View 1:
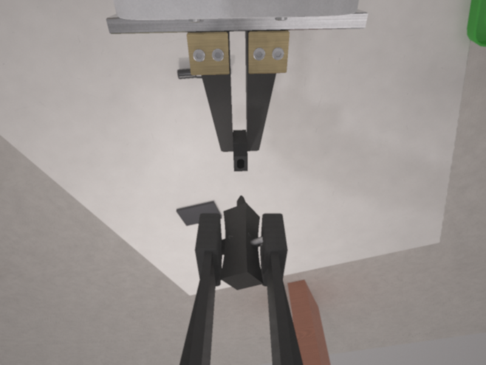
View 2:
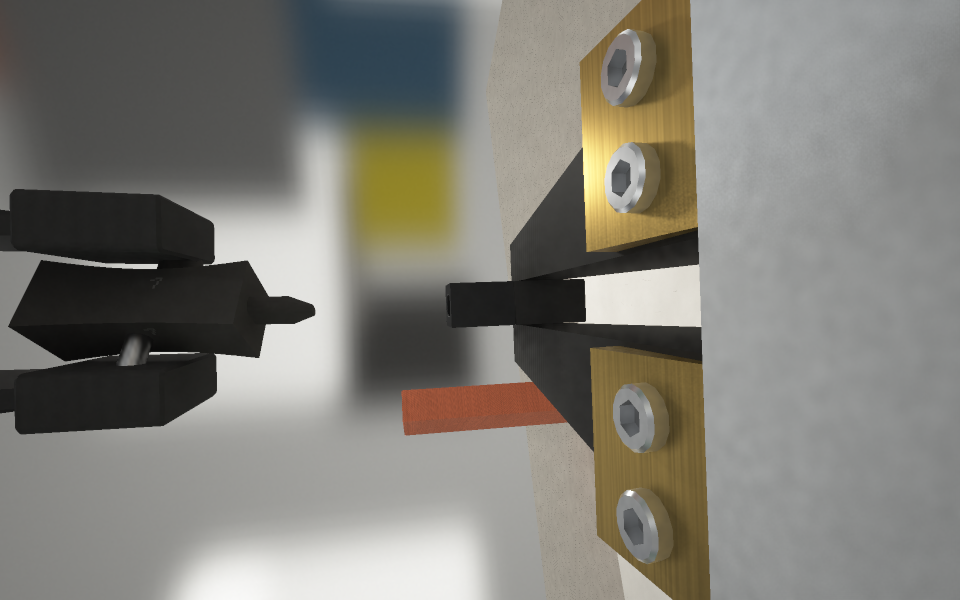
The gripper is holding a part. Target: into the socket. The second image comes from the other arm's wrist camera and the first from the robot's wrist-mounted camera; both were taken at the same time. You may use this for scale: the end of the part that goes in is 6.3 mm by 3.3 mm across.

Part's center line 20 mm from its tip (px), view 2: (192, 311)

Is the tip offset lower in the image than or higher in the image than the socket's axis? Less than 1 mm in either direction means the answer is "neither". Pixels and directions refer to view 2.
neither
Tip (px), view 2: (313, 310)
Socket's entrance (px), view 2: (448, 305)

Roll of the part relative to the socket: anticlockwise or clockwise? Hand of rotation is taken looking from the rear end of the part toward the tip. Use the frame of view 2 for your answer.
Anticlockwise

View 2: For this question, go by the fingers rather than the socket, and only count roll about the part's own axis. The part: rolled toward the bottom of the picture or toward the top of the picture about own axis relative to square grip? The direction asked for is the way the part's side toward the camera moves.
Up
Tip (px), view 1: (241, 196)
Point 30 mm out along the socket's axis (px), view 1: (242, 207)

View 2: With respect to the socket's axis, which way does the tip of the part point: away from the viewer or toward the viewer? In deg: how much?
4° toward
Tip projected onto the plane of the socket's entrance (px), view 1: (240, 164)
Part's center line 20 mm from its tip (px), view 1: (241, 232)
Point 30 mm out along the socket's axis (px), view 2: (272, 312)
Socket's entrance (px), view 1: (240, 164)
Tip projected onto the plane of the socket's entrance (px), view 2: (448, 304)
